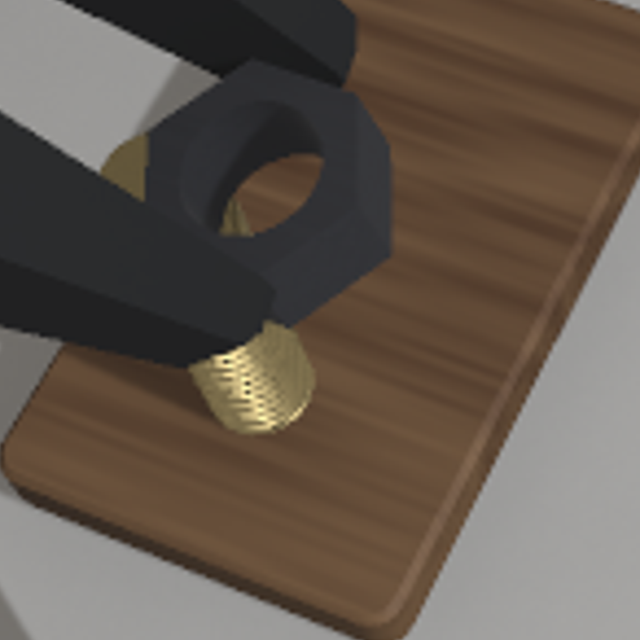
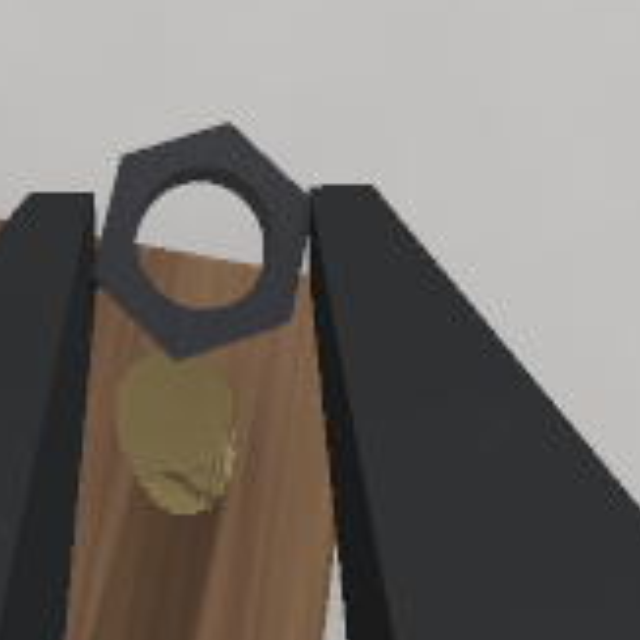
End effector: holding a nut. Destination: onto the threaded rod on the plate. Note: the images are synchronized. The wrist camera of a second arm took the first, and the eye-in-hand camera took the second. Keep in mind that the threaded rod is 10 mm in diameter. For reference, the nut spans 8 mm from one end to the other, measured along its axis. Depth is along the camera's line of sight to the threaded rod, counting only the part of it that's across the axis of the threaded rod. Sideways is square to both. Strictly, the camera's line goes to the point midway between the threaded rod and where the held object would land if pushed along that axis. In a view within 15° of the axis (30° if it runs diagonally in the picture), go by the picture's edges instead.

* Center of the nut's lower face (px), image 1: (290, 219)
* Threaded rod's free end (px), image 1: (156, 180)
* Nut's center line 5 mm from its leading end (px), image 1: (267, 189)
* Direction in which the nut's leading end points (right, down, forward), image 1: [0.19, 0.47, 0.86]
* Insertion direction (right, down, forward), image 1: [0.05, 0.51, 0.86]
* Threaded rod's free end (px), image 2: (172, 406)
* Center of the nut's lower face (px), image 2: (199, 248)
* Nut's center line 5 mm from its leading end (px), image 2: (202, 241)
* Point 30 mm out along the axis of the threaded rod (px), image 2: (156, 334)
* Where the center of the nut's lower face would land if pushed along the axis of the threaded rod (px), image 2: (200, 254)
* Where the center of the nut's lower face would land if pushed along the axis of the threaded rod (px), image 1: (296, 232)
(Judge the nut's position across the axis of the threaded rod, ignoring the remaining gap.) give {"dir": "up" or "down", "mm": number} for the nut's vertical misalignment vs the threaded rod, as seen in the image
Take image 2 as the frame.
{"dir": "up", "mm": 12}
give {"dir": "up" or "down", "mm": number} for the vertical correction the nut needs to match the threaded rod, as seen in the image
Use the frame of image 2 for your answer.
{"dir": "down", "mm": 12}
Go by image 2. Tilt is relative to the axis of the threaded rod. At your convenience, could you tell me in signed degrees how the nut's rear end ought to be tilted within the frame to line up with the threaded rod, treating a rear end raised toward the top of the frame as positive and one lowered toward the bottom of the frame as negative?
+7°
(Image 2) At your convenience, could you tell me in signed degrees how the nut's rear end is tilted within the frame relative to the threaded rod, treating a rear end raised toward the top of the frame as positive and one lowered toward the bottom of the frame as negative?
-7°
